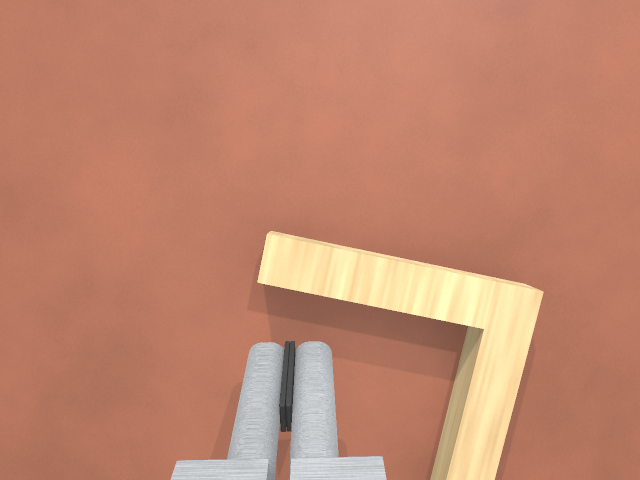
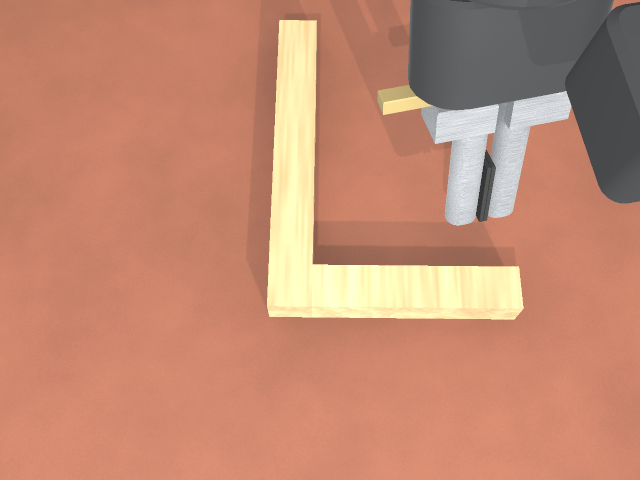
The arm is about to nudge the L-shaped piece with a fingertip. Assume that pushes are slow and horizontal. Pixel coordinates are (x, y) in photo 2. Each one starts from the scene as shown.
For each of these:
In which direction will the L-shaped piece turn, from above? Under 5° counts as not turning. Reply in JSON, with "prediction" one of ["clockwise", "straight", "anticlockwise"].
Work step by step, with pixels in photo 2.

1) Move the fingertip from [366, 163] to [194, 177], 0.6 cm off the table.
Center of mass: [336, 205]
Looking along the push, its line passes 2.3 cm right of the center of mass.
Pushing on the right turns it counterclockwise.
Answer: {"prediction": "anticlockwise"}

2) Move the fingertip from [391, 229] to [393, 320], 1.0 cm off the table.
Center of mass: [336, 205]
Looking along the push, its line passes 2.6 cm left of the center of mass.
Pushing on the left turns it clockwise.
Answer: {"prediction": "clockwise"}

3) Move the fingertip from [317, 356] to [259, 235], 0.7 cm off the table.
Center of mass: [336, 205]
Looking along the push, its line passes 4.0 cm left of the center of mass.
Pushing on the left turns it clockwise.
Answer: {"prediction": "clockwise"}

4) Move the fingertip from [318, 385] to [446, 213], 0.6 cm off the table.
Center of mass: [336, 205]
Looking along the push, its line passes 4.5 cm right of the center of mass.
Pushing on the right turns it counterclockwise.
Answer: {"prediction": "anticlockwise"}

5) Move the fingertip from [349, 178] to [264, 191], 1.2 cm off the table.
Center of mass: [336, 205]
Looking along the push, its line passes 1.2 cm right of the center of mass.
Pushing on the right turns it counterclockwise.
Answer: {"prediction": "anticlockwise"}
